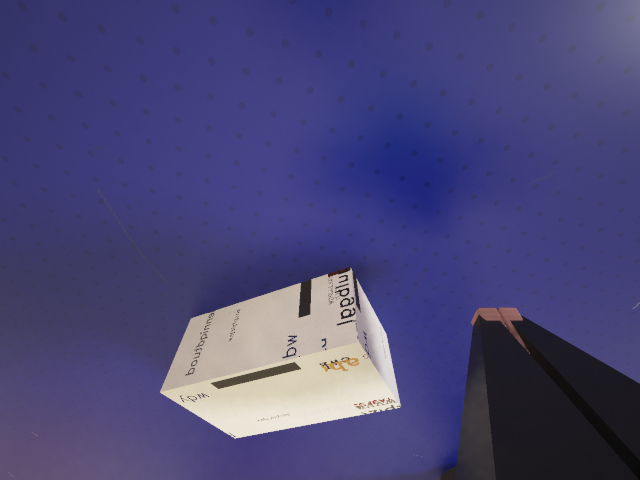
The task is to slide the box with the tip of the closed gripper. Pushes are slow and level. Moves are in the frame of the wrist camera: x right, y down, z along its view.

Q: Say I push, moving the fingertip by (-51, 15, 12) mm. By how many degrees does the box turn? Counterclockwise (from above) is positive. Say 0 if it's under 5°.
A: 11
